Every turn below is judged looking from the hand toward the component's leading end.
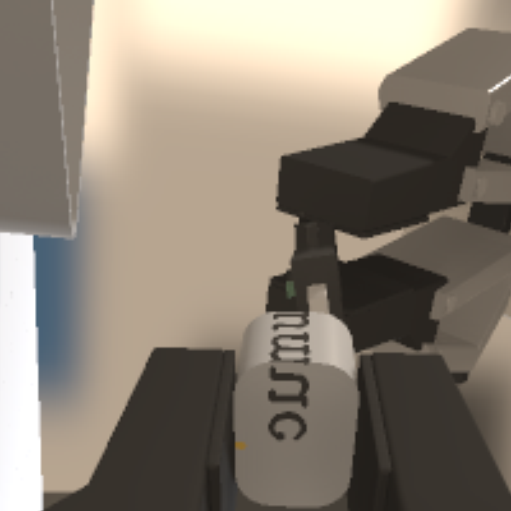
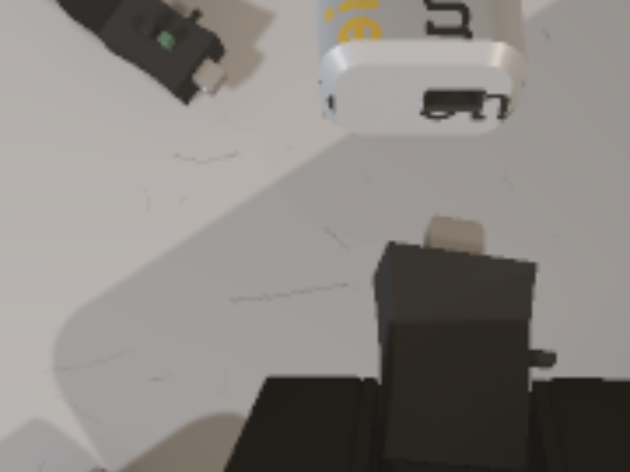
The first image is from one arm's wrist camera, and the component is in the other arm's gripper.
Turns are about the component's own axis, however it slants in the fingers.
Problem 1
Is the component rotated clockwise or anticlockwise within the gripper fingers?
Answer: clockwise
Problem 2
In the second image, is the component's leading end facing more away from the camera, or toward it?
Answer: away
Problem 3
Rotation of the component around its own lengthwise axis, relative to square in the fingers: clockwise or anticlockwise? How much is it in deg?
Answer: 15° clockwise
